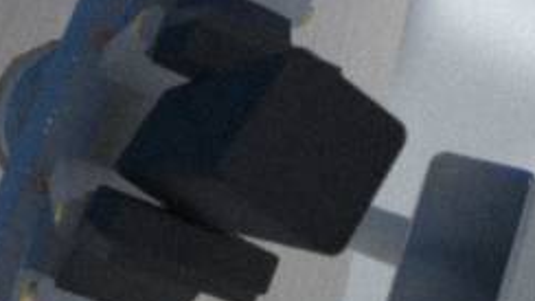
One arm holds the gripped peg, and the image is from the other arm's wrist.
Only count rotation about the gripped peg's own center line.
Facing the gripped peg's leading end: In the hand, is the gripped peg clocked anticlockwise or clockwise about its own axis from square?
clockwise
